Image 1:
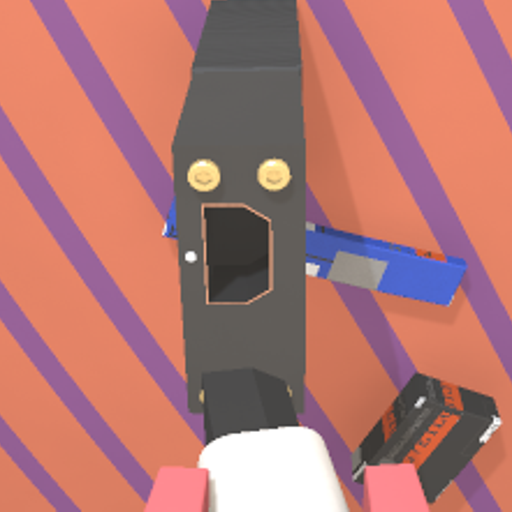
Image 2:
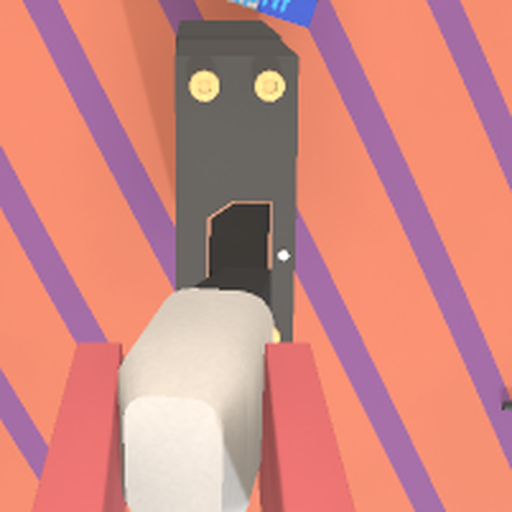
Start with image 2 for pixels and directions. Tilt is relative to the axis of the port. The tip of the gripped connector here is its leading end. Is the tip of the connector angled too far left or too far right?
Too far right
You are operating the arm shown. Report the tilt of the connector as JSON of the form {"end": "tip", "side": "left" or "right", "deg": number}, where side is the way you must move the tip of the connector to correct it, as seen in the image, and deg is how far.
{"end": "tip", "side": "left", "deg": 11}
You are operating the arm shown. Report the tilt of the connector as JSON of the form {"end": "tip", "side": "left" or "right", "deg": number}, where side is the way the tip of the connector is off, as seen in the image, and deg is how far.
{"end": "tip", "side": "right", "deg": 11}
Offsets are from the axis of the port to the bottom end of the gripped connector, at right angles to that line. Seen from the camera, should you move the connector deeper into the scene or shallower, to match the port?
Deeper
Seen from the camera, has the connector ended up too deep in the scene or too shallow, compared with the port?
Too shallow
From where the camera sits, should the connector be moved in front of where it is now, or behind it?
behind
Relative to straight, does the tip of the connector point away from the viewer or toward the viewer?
away
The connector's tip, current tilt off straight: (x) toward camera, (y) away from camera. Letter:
y
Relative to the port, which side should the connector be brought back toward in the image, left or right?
Right
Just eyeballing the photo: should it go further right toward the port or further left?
It should go further right.
